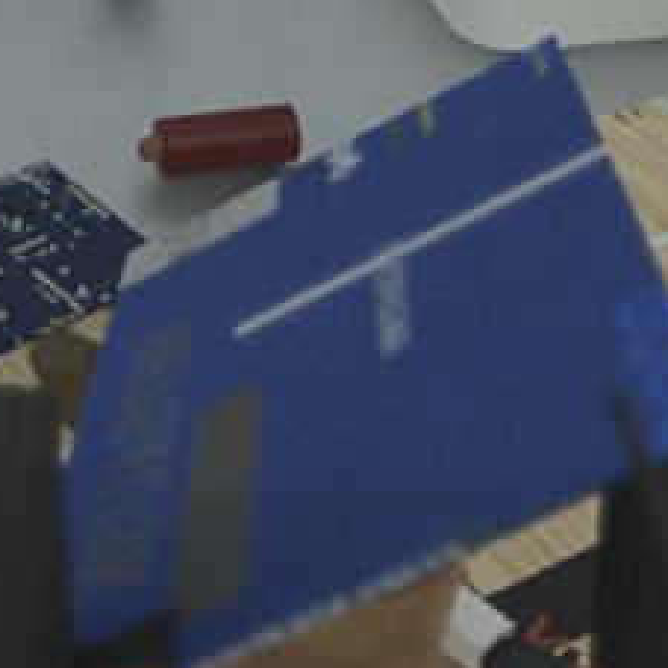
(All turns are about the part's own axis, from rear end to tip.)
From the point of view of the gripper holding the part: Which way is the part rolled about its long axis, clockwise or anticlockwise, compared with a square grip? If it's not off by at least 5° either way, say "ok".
anticlockwise

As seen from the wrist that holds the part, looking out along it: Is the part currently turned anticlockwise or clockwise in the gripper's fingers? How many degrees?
29° anticlockwise

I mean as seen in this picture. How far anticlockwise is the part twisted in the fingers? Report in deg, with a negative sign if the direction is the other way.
29

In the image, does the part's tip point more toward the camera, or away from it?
away

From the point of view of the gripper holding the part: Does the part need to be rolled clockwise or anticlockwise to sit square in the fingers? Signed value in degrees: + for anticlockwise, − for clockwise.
-29
